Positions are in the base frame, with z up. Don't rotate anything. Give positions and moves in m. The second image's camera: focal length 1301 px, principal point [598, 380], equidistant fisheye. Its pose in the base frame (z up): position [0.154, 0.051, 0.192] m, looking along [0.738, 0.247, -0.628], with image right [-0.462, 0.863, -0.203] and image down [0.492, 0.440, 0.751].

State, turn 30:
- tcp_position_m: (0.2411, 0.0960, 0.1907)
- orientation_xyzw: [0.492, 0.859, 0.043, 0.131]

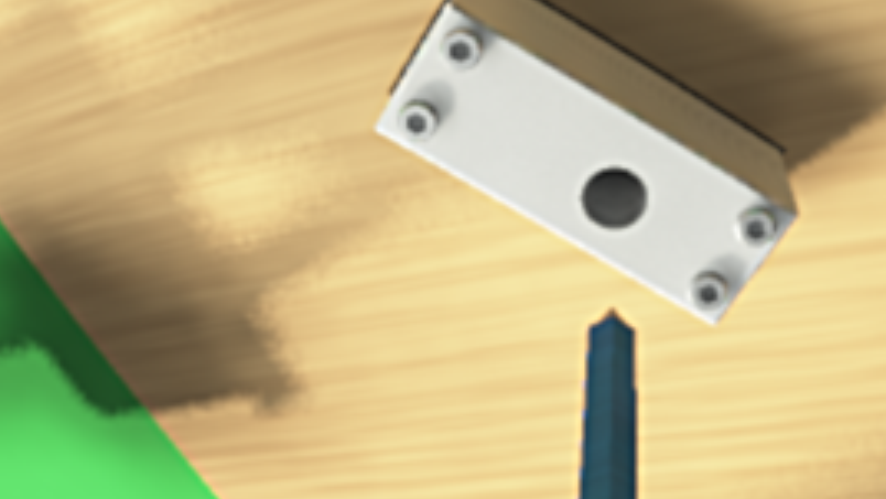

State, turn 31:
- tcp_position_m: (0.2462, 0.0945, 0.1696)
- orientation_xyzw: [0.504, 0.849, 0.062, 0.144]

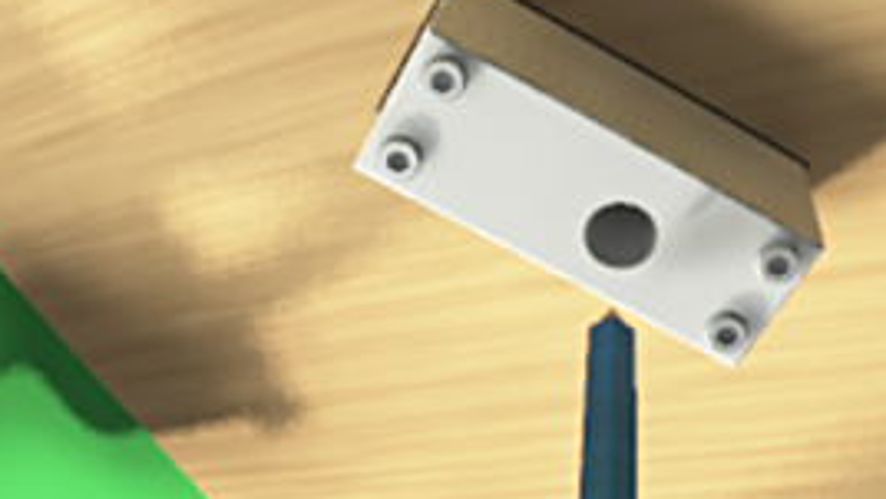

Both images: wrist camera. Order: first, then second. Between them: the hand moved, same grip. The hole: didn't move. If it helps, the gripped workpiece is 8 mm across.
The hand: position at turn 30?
(0.2411, 0.0960, 0.1907)

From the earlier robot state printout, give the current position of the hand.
(0.2462, 0.0945, 0.1696)
